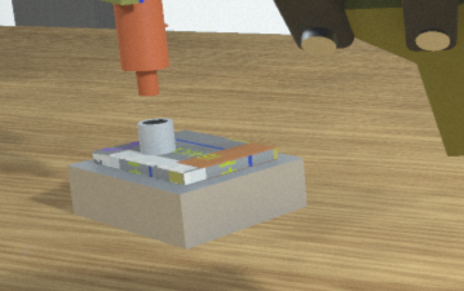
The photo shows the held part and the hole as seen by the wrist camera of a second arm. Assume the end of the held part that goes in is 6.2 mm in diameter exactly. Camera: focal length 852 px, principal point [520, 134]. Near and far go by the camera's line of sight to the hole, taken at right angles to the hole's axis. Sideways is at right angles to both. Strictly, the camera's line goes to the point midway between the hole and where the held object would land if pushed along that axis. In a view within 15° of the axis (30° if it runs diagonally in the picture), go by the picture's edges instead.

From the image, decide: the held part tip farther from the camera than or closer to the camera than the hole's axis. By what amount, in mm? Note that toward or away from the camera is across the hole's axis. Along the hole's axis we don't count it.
Farther, 1.0 mm
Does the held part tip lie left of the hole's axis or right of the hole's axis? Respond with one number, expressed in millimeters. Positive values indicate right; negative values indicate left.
-0.8
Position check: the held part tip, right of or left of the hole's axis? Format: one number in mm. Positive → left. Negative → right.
+0.8
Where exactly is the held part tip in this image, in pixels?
[149, 94]
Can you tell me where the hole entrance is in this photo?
[155, 121]
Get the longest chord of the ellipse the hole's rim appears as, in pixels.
24 px
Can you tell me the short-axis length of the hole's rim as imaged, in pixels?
4 px
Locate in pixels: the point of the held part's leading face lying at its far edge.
[148, 93]
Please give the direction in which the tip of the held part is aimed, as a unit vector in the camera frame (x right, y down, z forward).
[0.01, 0.97, 0.24]
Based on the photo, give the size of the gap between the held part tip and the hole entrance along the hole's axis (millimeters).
8.8 mm
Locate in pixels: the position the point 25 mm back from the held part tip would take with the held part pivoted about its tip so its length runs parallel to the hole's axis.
[139, 15]
